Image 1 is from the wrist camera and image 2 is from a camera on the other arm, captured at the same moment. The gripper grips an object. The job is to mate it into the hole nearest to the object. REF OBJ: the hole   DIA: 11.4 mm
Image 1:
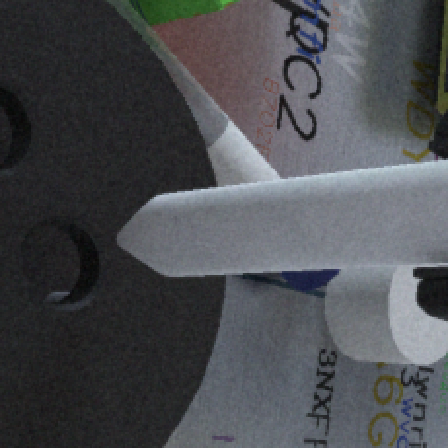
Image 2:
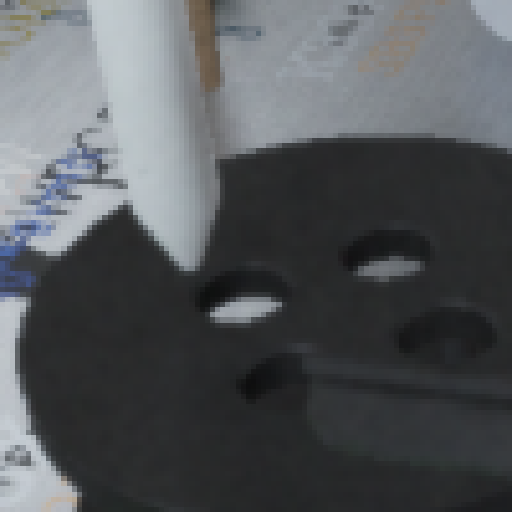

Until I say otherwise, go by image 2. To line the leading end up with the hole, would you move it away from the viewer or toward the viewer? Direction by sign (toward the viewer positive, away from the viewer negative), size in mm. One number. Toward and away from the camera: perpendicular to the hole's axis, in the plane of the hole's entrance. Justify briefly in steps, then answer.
Image 2: leading end at [190, 263], hole at [242, 289]
Image 1: leading end at [125, 239], hole at [65, 263]
Let g be the gap along the axis, d the offset away from image 2's camera, and s the offset to the right in image 2
s ≈ -5.8 mm
In image 2 it looks 4.1 mm out along the axis: 0.82 g + 0.57 d + 0.01 s = 4.1
In image 1 it looks -3.1 mm across the axis (down is positive): 0.96 d + 0.28 s = -3.1
Solving: g = 6.1 mm, d = -1.5 mm
Answer: -1.5
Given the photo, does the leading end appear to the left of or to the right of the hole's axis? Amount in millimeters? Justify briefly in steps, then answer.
Leading end at [190, 263], hole at [242, 289]
Gap along the axis ≈ 6.1 mm
Pushed straight in, it lands at [198, 304]
Its miss has a component of 46.2 px to the left
Scale that way ≈ 8.02 px/mm
Offset = 46.2 / 8.02 = 5.8 mm
Answer: 5.8 mm left
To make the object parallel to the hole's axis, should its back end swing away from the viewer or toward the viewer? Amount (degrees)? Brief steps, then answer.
If it were straight, the object would be seen about 57° from end-on
It's seen about 55° from end-on
Its back end leans 57 - 55 = 2° toward the viewer, so its leading end points away from the viewer
Answer: 2° away
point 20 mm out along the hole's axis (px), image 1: [158, 261]
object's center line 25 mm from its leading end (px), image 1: [254, 228]
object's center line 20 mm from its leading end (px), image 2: [161, 124]
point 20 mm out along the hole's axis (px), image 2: [220, 152]
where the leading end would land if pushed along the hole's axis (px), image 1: [98, 240]
